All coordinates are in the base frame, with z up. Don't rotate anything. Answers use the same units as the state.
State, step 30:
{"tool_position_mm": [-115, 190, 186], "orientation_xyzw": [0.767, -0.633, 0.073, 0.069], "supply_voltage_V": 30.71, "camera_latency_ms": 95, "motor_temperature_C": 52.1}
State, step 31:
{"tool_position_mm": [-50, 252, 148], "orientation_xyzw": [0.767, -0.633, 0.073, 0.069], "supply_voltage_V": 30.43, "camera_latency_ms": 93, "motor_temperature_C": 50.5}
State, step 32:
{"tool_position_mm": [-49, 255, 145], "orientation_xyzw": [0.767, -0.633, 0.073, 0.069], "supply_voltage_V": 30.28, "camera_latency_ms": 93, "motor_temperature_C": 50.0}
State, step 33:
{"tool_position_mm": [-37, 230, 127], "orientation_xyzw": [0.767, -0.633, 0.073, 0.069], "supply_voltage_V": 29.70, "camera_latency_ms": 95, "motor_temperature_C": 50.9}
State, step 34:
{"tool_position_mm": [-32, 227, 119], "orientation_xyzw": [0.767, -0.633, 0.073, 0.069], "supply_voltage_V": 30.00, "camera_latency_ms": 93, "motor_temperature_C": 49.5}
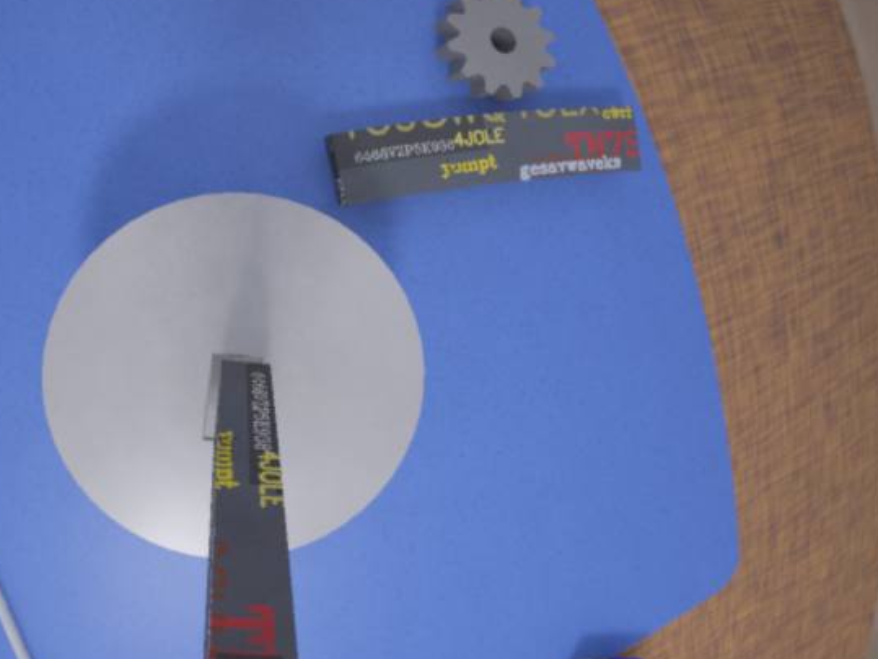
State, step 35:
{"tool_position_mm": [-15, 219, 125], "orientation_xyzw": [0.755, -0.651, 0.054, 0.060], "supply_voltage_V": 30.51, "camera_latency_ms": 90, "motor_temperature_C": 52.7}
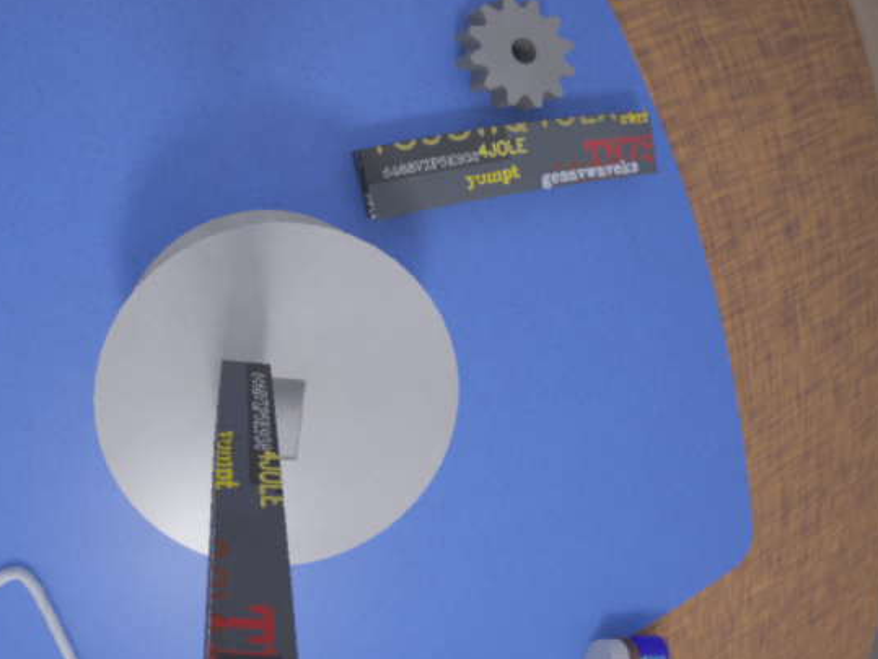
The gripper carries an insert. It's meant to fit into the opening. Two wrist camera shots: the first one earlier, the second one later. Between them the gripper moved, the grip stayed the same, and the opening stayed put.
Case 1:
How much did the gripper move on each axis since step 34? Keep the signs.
[17, -8, 6]
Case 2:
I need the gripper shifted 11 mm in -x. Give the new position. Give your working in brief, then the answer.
Now at [-15, 219, 125]
Move by [-11, 0, 0]
x: -15 - 11 = -26
y: 219 + 0 = 219
z: 125 + 0 = 125
Answer: [-26, 219, 125]
